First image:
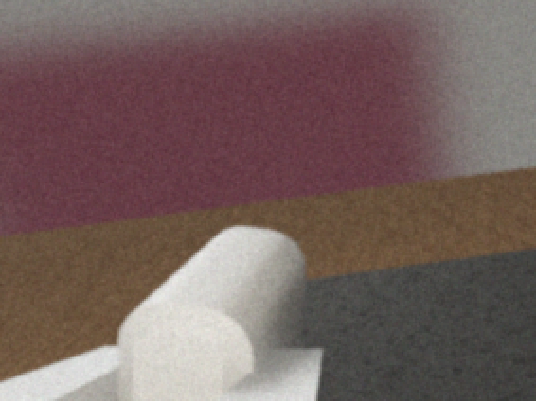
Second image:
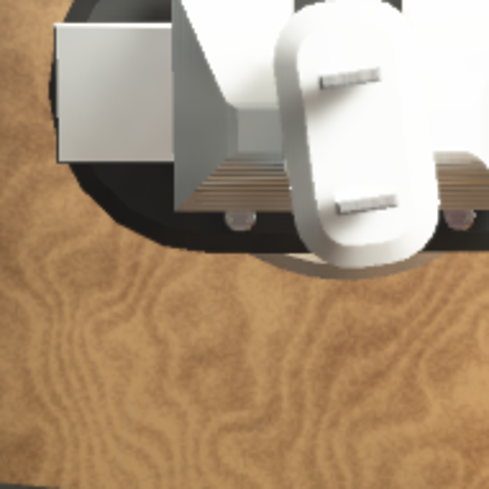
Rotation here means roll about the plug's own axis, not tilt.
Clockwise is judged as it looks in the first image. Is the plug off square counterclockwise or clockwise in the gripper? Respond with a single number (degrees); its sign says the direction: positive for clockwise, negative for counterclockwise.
7
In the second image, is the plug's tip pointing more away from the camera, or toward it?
Toward
